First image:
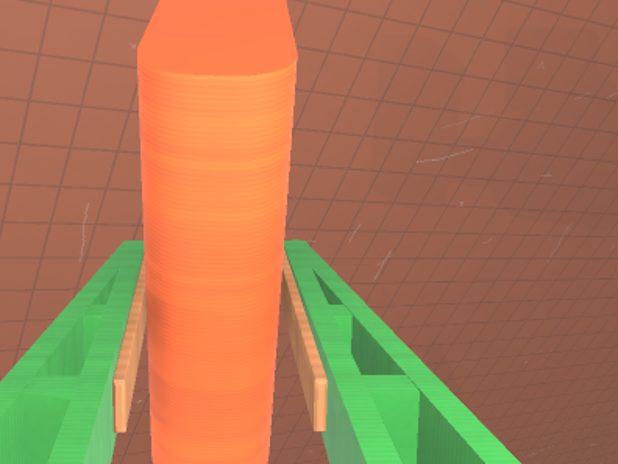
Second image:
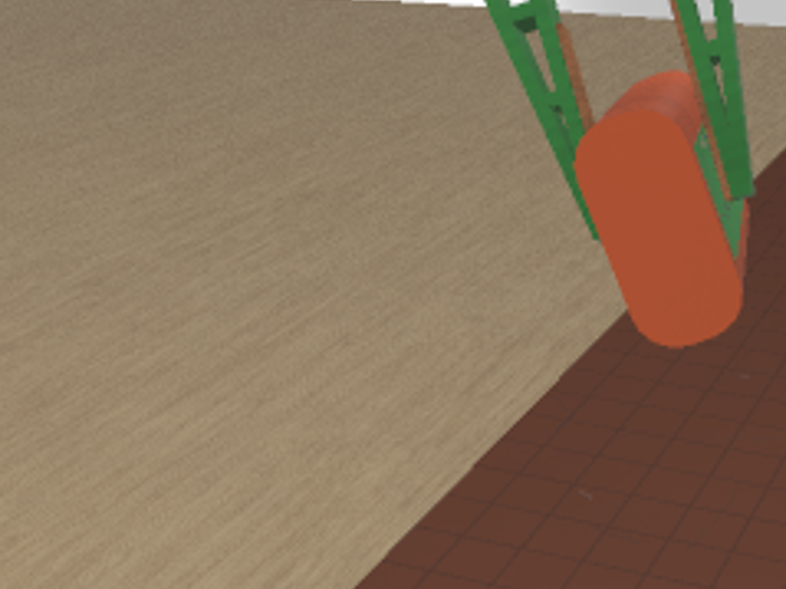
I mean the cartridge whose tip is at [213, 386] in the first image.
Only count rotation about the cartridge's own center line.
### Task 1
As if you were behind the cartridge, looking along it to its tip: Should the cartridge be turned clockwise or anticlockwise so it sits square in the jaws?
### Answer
Anticlockwise
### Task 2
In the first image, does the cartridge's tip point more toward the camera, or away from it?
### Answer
Away
